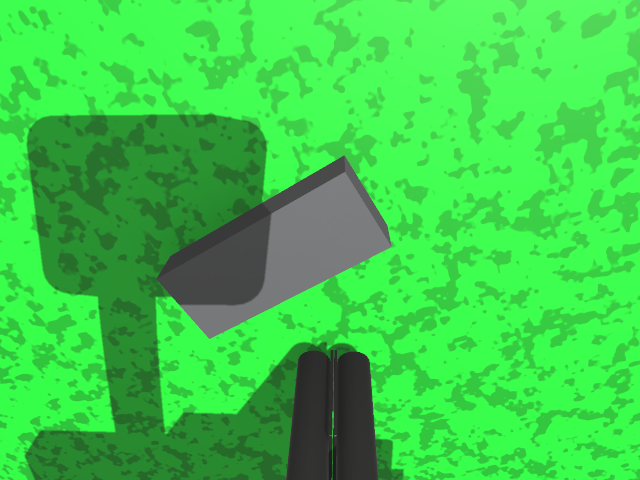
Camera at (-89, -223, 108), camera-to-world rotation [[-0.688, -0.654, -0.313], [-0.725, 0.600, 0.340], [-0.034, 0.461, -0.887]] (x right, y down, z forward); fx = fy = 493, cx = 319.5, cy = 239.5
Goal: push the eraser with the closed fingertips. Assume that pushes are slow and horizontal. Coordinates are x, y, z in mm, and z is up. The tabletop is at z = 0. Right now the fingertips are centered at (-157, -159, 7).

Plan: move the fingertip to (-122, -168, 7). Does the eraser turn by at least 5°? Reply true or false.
true
